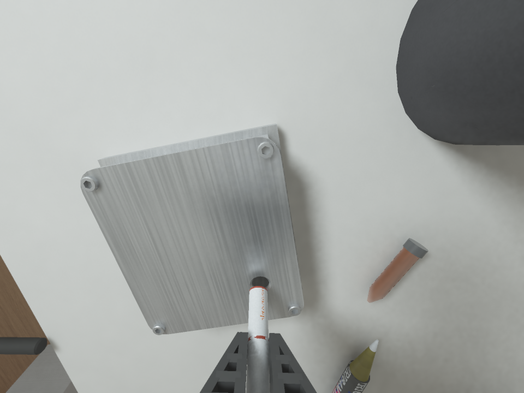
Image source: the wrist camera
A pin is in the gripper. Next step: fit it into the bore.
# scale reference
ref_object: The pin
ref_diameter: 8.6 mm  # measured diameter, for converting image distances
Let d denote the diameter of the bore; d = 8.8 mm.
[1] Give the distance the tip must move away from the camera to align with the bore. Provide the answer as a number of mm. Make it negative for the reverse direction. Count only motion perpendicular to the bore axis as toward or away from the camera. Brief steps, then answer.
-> Tip at [258, 290], bore at [260, 284]
Gap along the axis ≈ 4.6 mm
Pushed straight in, it lands at [258, 284]
Its miss has a component of 0.9 px toward the camera
Scale that way ≈ 1.59 px/mm
Offset = 0.9 / 1.59 = 0.6 mm
So: +0.6
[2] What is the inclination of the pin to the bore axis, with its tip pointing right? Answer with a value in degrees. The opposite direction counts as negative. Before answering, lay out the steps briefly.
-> Tip at [258, 290]
30 mm back along its center line: [258, 364]
If it were straight, that would be at [258, 352]
The difference has a component of 0.2 px left
At about 2.7 px/mm, that's 0.2 / 2.7 = 0.1 mm
Its back end leans asin(0.1 / 30) = 0° that way
So: 0
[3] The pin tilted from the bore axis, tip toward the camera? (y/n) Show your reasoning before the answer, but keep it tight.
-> Tip at [258, 290]
30 mm back along its center line: [258, 364]
If it were straight, that would be at [258, 352]
The difference has a component of 15.4 px away from the camera
At about 1.83 px/mm, that's 15.4 / 1.83 = 8.4 mm
Its back end leans asin(8.4 / 30) = 16° that way, so its tip points toward the camera
So: Yes
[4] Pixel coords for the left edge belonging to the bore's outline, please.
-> [251, 284]
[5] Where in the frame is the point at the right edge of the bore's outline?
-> [269, 284]
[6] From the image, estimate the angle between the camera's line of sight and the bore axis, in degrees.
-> 42°
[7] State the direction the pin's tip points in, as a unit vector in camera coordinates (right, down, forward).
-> [0.00, -0.61, 0.79]
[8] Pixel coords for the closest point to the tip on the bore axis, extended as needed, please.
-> [260, 291]
